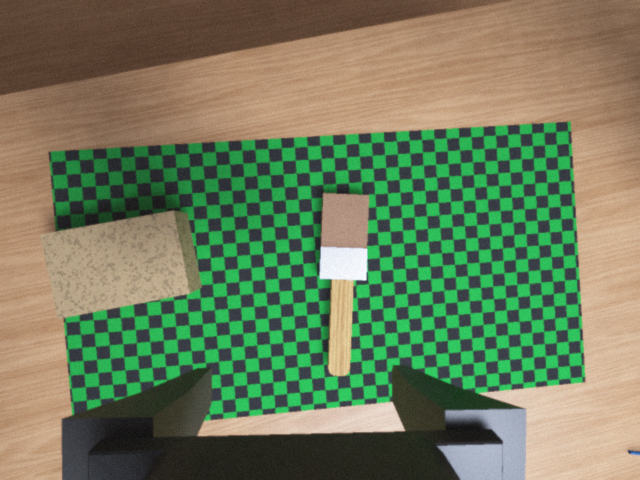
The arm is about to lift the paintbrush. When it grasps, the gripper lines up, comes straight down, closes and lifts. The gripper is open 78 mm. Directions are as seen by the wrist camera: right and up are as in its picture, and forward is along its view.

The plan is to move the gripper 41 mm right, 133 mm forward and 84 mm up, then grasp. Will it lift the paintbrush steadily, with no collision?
Yes.

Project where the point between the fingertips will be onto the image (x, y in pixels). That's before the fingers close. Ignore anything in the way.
(358, 215)

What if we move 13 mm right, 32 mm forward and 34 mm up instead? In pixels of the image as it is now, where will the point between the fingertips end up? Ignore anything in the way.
(331, 293)

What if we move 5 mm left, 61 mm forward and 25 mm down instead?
(299, 379)

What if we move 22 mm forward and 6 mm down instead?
(305, 375)
